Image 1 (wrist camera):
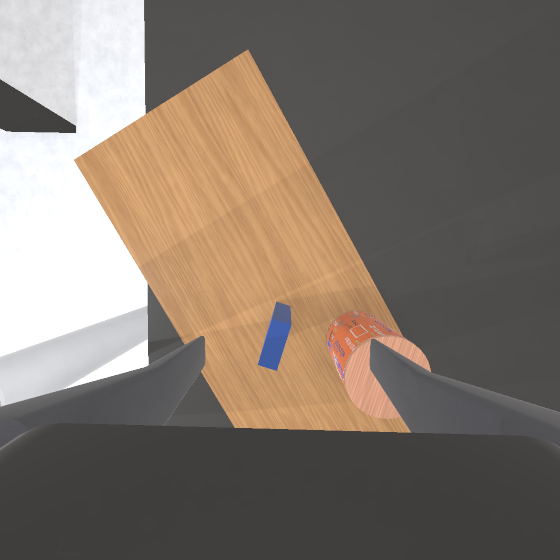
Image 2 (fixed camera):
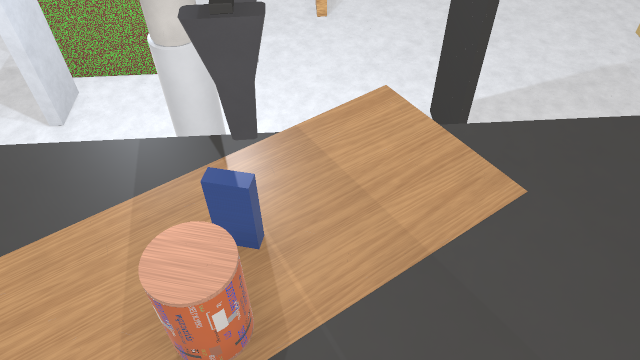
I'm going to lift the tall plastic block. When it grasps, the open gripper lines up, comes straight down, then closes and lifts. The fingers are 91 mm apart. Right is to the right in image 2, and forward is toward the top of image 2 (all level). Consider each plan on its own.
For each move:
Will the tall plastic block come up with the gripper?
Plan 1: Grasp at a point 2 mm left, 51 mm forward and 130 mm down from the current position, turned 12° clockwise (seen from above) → No
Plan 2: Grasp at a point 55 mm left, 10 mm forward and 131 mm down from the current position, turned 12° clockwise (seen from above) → Yes
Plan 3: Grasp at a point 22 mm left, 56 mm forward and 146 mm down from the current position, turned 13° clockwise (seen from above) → No
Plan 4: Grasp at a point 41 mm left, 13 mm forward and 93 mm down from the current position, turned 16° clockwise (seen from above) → No
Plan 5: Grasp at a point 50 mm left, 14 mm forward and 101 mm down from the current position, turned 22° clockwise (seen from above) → Yes
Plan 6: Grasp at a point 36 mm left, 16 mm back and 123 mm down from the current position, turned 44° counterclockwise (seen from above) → No
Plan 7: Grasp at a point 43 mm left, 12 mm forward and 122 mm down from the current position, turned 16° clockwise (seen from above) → Yes
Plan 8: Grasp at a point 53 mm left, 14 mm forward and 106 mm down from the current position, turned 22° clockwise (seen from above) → Yes
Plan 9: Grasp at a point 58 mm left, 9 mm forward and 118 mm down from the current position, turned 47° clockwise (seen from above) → No
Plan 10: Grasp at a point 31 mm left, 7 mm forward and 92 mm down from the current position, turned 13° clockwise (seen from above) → No
